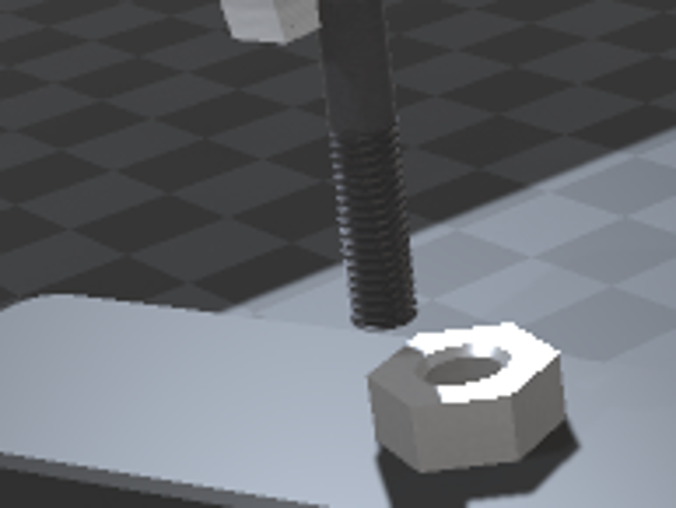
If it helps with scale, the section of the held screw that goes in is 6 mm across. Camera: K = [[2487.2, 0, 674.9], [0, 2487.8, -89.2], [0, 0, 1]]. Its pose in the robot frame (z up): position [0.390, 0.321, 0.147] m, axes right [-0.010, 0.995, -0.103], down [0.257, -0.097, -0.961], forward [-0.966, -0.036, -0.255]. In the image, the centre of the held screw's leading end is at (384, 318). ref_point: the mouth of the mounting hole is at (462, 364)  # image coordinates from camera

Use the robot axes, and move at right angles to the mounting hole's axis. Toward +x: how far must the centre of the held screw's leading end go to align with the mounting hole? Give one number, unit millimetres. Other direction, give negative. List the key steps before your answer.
Move to the right ≈ 6.0 mm, along [-0.16, 0.99, 0.00]
Move further from the camera ≈ -6.2 mm, along [-0.99, -0.16, 0.00]
x: 6.0 × -0.16 + -6.2 × -0.99 = 5.2 mm
Final answer: 5.2

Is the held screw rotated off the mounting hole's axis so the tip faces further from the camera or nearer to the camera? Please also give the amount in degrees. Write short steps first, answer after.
If it were straight, the held screw would be seen about 67° from end-on
It's seen about 68° from end-on
Its rear end leans 68 - 67 = 1° further from the camera, so its tip points nearer to the camera
Final answer: 1° nearer

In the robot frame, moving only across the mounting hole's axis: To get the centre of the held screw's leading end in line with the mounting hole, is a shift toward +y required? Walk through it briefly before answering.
Move to the right ≈ 6.0 mm, along [-0.16, 0.99, 0.00]
Move further from the camera ≈ -6.2 mm, along [-0.99, -0.16, 0.00]
y: 6.0 × 0.99 + -6.2 × -0.16 = 6.9 mm
Final answer: Yes

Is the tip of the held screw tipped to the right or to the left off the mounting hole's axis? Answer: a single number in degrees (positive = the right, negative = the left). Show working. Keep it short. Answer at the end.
Tip at (384, 318)
20 mm back along its center line: (359, 97)
If it were straight, that would be at (353, 100)
The difference has a component of 6.7 px to the right
At about 11.96 px/mm, that's 6.7 / 11.96 = 0.6 mm
Its rear end leans asin(0.6 / 20) = 2° that way, so its tip points to the left
Final answer: -2

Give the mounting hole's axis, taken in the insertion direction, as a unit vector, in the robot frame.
[0.00, 0.00, -1.00]

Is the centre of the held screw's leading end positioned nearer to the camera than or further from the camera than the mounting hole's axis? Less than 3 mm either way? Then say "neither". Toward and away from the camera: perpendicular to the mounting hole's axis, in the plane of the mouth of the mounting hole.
Further

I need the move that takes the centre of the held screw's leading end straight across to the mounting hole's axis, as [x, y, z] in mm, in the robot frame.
[5.2, 7.0, 0.0]

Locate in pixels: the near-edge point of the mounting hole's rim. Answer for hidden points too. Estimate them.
(465, 380)

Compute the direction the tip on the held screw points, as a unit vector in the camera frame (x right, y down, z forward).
[0.08, 0.97, 0.23]

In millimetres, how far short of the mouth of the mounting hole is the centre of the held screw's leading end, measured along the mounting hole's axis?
2.5 mm

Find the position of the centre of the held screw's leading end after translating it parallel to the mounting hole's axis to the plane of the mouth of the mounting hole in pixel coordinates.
(388, 345)
